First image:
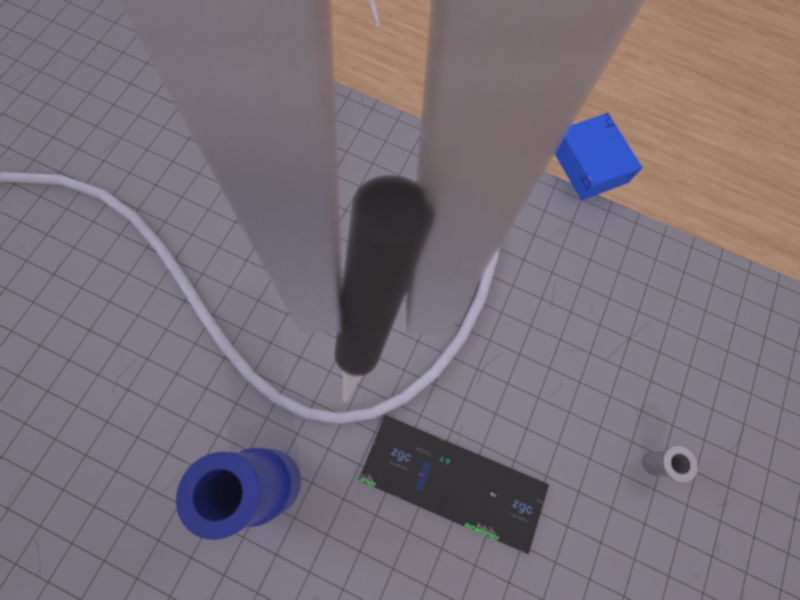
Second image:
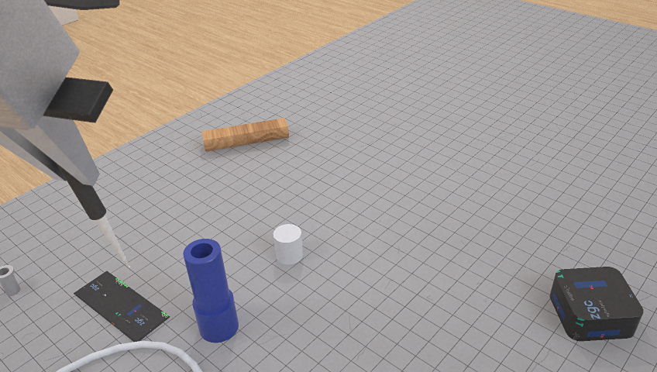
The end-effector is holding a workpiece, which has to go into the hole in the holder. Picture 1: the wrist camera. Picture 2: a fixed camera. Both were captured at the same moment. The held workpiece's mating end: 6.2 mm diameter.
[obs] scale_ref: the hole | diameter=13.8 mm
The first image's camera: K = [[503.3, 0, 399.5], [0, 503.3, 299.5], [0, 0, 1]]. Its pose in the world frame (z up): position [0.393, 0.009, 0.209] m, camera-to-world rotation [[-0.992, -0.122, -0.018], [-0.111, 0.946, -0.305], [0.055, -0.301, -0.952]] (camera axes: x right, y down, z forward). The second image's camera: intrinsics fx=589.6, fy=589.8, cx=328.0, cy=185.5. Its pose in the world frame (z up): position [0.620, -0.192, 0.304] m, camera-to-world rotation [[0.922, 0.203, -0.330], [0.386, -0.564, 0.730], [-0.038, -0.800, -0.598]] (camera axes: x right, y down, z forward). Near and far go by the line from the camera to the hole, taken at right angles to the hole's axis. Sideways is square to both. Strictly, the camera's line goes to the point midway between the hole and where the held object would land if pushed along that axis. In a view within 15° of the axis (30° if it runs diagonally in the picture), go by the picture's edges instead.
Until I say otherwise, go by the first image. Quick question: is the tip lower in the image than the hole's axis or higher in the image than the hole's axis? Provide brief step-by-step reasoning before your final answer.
Tip at [345, 400], hole at [217, 494]
Gap along the axis ≈ 2.3 mm
Pushed straight in, it lands at [345, 401]
Its miss has a component of 93.9 px up in the image
Scale that way ≈ 3.6 px/mm
Offset = 93.9 / 3.6 = 26.1 mm
Answer: higher
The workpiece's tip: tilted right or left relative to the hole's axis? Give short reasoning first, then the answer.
Tip at [345, 400]
50 mm back along its center line: [359, 346]
If it were straight, that would be at [333, 372]
The difference has a component of 24.8 px right
At about 4.94 px/mm, that's 24.8 / 4.94 = 5.0 mm
Its back end leans asin(5.0 / 50) = 6° that way, so its tip points left
Answer: left
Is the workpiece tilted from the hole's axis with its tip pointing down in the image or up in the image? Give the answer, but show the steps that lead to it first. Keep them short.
Tip at [345, 400]
50 mm back along its center line: [359, 346]
If it were straight, that would be at [333, 372]
The difference has a component of 26.7 px up in the image
At about 4.87 px/mm, that's 26.7 / 4.87 = 5.5 mm
Its back end leans asin(5.5 / 50) = 6° that way, so its tip points down in the image
Answer: down
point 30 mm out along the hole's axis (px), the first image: [179, 503]
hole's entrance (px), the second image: [201, 250]
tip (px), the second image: [129, 267]
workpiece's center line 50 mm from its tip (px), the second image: [93, 207]
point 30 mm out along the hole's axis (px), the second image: [193, 213]
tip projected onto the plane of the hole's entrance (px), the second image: [130, 269]
